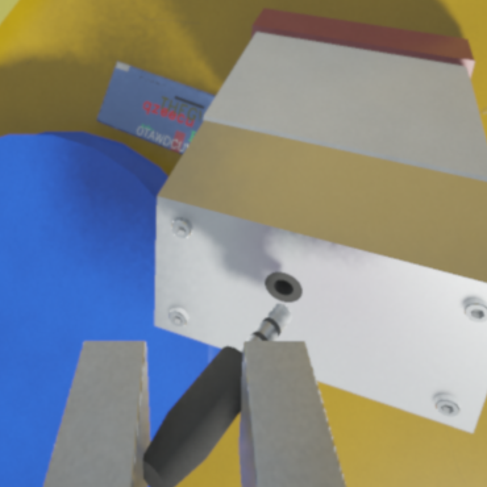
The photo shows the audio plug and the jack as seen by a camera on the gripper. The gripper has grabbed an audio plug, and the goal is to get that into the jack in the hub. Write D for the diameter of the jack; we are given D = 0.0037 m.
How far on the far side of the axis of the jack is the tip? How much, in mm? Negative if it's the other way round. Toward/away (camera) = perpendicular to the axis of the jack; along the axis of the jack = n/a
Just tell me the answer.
-2
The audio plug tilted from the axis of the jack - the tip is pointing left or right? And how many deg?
right, 20°
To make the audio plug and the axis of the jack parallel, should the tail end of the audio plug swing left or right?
right
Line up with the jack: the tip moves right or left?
left
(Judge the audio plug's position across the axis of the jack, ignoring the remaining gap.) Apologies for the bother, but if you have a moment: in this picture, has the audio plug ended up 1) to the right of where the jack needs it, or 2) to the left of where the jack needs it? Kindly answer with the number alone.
1
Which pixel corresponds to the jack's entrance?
(283, 287)
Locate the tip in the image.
(284, 310)
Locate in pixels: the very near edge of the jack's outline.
(285, 280)
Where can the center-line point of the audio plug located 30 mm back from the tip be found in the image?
(172, 452)
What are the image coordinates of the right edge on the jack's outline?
(293, 290)
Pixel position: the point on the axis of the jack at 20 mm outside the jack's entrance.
(260, 384)
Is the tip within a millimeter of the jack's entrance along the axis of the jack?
no
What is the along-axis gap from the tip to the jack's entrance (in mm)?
6 mm
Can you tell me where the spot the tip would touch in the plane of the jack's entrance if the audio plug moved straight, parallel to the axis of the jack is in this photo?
(291, 282)
